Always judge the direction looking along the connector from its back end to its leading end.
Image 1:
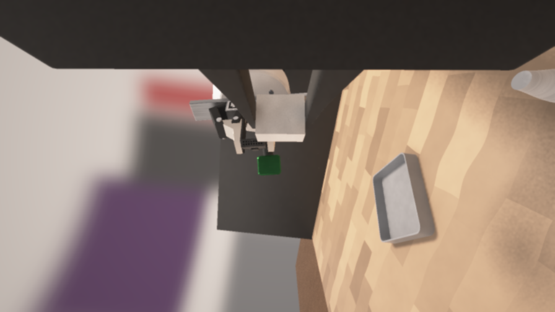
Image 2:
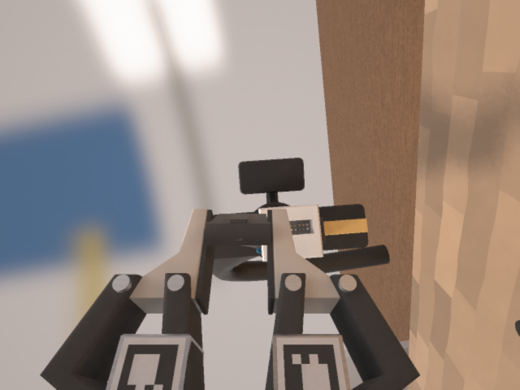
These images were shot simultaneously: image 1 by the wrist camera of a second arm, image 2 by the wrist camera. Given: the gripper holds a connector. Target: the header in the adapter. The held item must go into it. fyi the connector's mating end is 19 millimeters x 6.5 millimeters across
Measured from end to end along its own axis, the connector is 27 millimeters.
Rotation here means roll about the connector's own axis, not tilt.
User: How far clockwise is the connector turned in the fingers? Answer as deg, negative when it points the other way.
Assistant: 0
